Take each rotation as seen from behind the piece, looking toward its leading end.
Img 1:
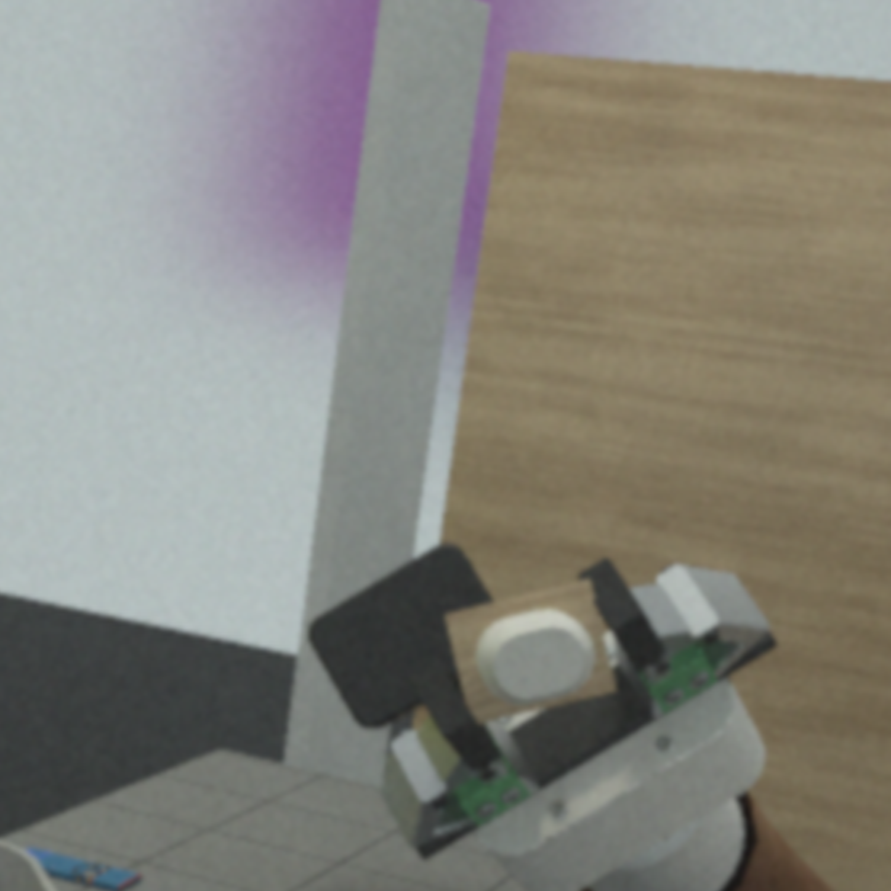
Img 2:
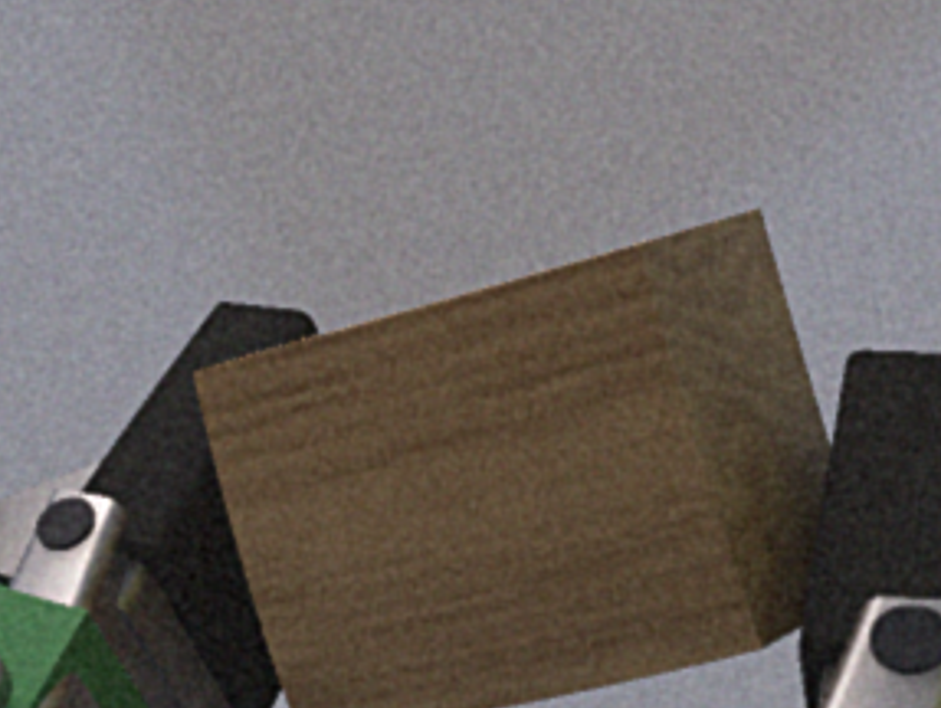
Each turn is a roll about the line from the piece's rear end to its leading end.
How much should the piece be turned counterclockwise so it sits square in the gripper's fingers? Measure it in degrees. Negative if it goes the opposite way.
-19
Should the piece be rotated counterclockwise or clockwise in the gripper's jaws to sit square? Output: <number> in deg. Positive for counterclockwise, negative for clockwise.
-19
